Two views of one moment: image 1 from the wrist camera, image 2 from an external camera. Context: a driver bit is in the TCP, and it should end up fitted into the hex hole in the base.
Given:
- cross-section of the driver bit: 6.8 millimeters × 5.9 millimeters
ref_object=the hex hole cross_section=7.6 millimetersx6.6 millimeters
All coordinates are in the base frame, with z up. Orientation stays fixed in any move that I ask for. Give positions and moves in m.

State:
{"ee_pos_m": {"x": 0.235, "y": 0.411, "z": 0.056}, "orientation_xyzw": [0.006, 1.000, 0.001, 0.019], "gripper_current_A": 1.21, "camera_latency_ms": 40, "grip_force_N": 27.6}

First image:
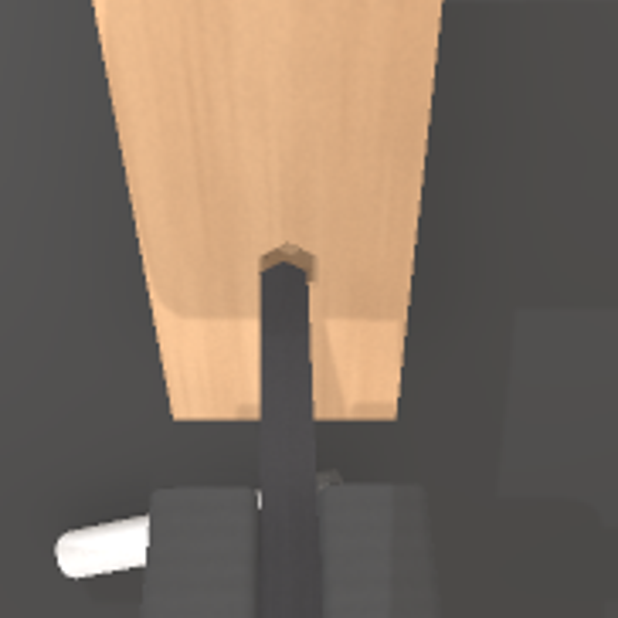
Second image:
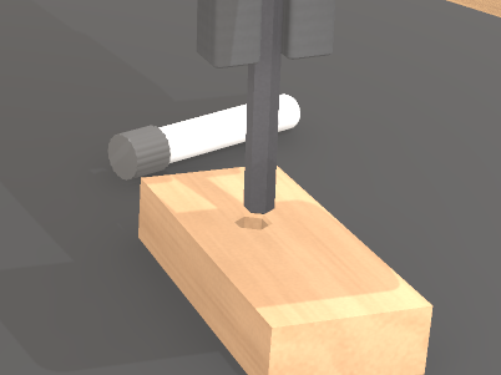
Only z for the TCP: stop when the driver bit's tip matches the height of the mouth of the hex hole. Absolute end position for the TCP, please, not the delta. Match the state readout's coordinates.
{"x": 0.235, "y": 0.411, "z": 0.052}
